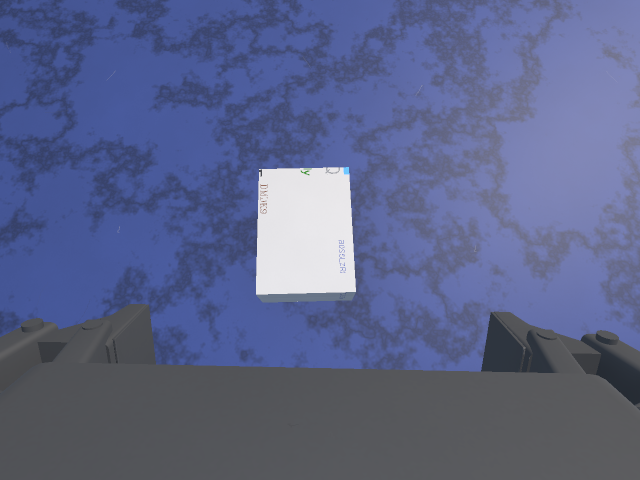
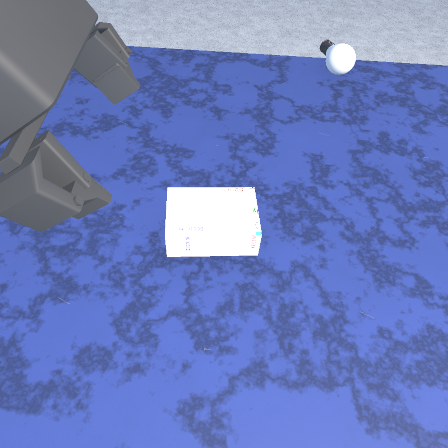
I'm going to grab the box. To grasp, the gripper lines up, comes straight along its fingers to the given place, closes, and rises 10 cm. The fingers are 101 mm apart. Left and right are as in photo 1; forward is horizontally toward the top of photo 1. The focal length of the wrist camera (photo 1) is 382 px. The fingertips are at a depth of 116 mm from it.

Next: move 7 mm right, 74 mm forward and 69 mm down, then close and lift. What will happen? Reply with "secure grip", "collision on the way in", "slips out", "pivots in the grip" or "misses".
secure grip

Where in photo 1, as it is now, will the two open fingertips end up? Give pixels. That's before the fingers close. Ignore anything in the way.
(237, 205) and (426, 209)

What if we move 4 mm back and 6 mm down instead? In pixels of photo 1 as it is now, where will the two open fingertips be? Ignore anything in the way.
(158, 353) and (479, 360)
